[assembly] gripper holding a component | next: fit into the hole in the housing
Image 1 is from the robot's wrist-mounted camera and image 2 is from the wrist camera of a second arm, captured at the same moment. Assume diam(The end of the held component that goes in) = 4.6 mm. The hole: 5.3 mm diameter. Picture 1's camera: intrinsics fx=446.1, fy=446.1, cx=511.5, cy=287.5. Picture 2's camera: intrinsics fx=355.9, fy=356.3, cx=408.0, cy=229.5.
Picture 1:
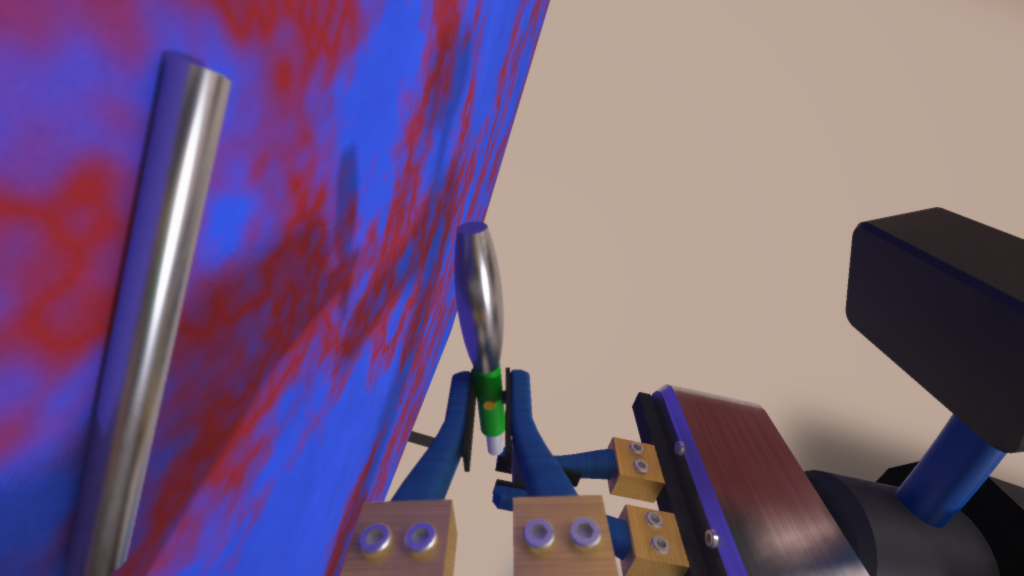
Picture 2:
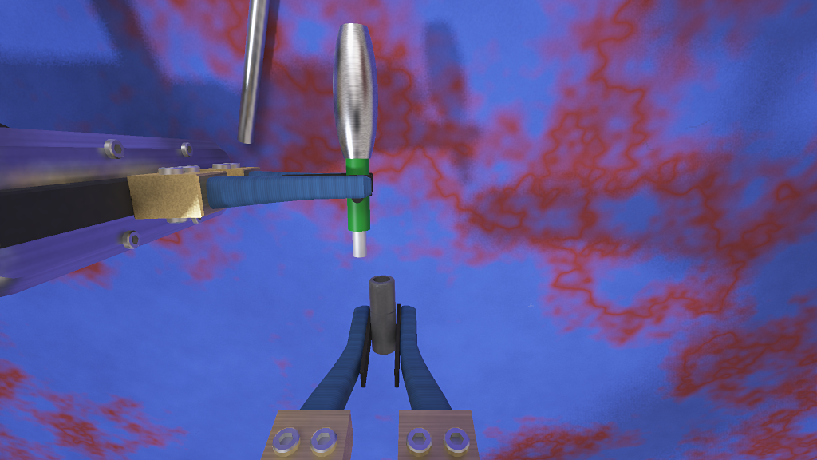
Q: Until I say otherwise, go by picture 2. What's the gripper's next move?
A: Move the component 7 mm to the right and 9 mm toward the viewer. Then guide it straight in.
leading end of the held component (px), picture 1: (495, 449)
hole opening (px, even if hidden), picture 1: (523, 443)
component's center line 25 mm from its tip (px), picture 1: (488, 383)
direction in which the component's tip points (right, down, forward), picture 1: [0.06, 0.89, 0.46]
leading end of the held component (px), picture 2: (359, 255)
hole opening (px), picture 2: (381, 279)
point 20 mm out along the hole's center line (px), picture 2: (379, 216)
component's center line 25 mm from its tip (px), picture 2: (357, 179)
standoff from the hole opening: 6 mm
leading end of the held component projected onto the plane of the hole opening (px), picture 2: (360, 271)
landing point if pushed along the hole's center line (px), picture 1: (496, 462)
